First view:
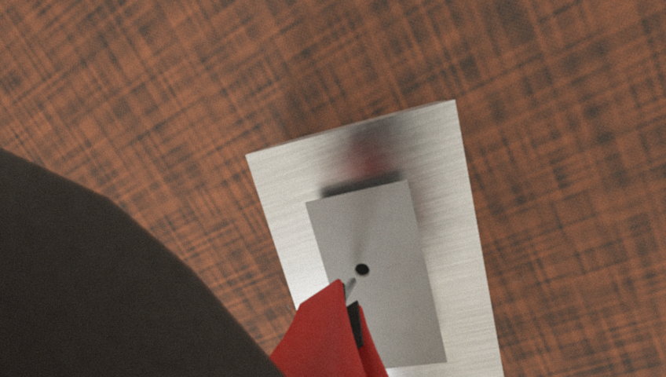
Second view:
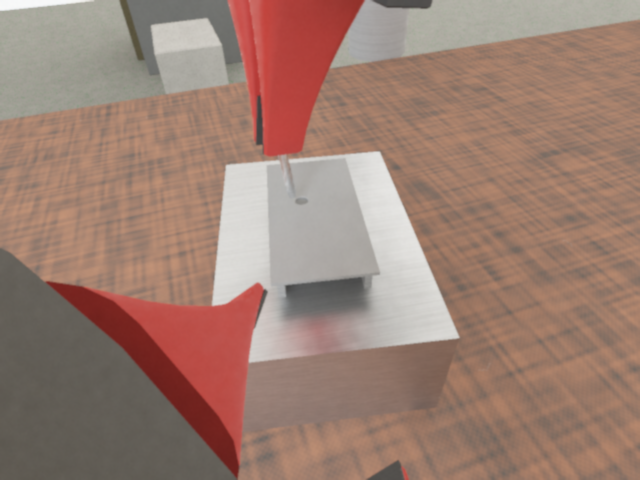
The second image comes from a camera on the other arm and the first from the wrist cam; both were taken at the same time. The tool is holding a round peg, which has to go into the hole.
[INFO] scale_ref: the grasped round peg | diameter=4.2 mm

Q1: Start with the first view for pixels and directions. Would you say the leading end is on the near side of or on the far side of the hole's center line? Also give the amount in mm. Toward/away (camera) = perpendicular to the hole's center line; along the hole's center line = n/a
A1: Far side, 3.3 mm
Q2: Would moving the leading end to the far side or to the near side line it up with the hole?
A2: Near side
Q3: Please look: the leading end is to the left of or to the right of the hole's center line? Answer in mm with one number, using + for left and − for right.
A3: 3.0
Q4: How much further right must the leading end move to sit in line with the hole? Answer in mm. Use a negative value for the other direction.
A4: 3.0
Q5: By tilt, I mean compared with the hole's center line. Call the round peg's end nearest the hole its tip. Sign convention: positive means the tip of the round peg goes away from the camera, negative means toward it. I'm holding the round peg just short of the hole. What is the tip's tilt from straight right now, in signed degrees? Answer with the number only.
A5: 6
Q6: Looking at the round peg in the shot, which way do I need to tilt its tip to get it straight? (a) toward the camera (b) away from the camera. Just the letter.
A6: a
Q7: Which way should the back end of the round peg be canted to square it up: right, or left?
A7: It should be canted right.
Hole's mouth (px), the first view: [362, 270]
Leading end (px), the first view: [353, 280]
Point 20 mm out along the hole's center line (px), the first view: [358, 298]
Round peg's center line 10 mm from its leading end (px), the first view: [346, 291]
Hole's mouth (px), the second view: [301, 200]
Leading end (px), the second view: [292, 196]
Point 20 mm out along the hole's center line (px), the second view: [298, 163]
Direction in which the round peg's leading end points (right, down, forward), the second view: [0.17, 0.82, 0.54]
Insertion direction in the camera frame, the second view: [0.03, 0.74, 0.67]
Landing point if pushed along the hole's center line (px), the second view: [293, 203]
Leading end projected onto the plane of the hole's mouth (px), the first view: [354, 275]
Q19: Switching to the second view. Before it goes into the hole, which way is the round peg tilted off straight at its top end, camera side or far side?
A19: Far side
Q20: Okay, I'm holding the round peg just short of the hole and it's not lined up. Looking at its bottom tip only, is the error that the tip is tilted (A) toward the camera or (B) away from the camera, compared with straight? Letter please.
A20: A
